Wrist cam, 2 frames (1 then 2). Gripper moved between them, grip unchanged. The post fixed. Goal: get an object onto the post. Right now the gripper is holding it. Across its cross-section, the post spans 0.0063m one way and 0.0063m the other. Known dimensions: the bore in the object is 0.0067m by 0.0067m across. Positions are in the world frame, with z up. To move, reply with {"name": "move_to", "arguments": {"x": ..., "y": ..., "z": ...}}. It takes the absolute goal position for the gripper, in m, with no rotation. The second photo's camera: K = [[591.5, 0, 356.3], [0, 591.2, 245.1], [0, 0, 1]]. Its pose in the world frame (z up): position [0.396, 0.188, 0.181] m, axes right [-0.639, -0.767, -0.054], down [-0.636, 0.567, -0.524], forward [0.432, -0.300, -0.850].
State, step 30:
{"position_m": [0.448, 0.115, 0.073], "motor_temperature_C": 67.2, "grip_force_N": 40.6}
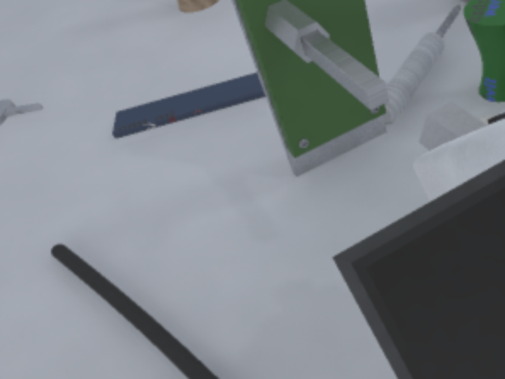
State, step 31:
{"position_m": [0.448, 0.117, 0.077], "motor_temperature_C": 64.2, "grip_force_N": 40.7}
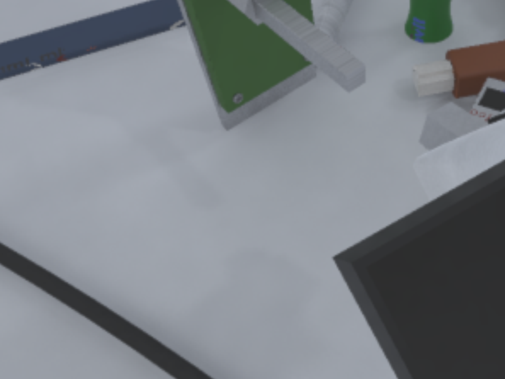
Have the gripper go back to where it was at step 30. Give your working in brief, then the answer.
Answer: Now at [0.448, 0.117, 0.077]
Move by [0.000, -0.002, -0.004]
x: 0.448 + 0.000 = 0.448
y: 0.117 - 0.002 = 0.115
z: 0.077 - 0.004 = 0.073
Final answer: {"name": "move_to", "arguments": {"x": 0.448, "y": 0.115, "z": 0.073}}
